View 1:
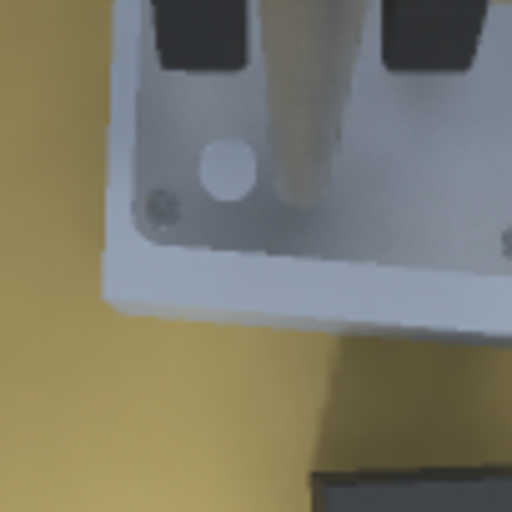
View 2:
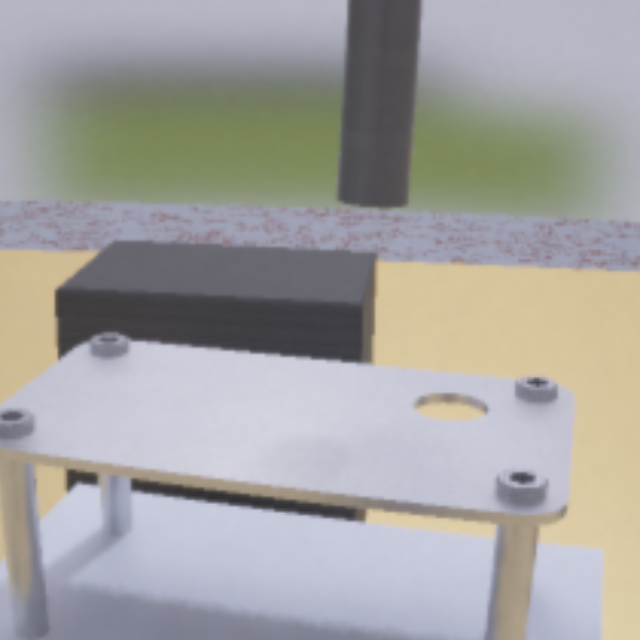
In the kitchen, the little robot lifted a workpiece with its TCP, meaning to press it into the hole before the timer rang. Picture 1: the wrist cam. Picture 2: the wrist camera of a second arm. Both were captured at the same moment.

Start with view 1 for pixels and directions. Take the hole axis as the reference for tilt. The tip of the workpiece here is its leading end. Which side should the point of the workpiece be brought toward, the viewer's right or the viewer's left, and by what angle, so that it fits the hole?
The viewer's left, 2°
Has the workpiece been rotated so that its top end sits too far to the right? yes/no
no
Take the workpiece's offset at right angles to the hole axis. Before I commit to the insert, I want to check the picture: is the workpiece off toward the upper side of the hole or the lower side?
It's off toward the lower side in the picture.
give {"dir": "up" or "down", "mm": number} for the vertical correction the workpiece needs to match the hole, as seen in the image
{"dir": "up", "mm": 5}
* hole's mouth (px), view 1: [228, 169]
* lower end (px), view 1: [302, 174]
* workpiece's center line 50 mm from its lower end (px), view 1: [305, 119]
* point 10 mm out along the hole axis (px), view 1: [227, 159]
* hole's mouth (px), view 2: [450, 406]
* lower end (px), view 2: [372, 201]
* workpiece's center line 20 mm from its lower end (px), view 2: [382, 49]
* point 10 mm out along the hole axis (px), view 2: [455, 335]
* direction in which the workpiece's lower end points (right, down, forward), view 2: [-0.06, 0.95, 0.29]
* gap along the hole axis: 26 mm
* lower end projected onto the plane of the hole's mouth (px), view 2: [365, 387]
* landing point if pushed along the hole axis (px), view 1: [296, 199]
